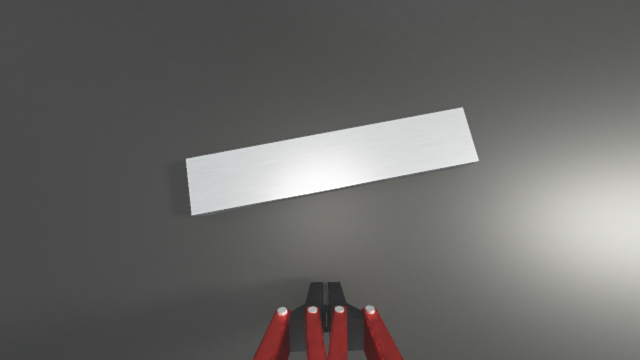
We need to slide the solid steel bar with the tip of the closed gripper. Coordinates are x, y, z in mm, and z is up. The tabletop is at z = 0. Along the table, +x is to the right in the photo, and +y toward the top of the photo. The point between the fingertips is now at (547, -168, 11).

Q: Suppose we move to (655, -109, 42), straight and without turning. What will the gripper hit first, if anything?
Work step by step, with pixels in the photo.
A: Path of the gripper's tip: (325, 294) to (526, 193)
Height above the table: 11 mm to 42 mm
Nothing is in the way.
Answer: Nothing
